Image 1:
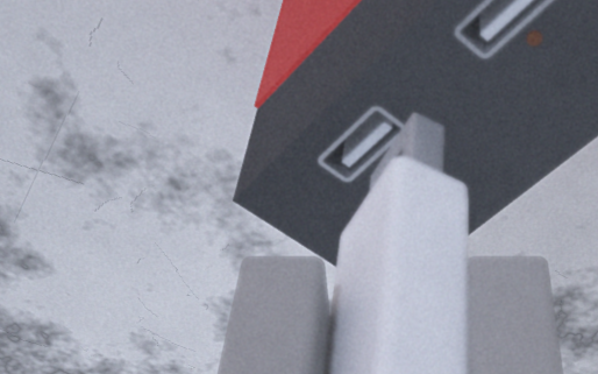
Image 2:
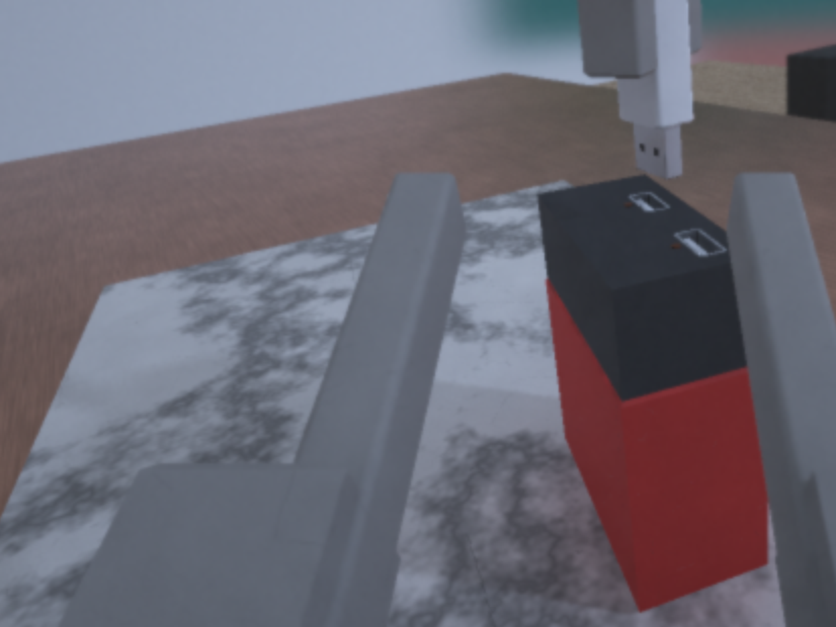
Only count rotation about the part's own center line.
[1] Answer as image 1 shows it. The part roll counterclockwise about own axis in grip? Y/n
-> No
